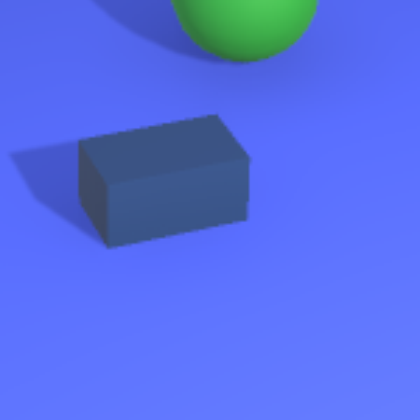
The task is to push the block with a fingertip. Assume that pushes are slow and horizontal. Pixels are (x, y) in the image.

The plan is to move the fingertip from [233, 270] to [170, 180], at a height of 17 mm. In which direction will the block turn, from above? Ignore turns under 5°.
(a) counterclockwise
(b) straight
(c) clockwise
b
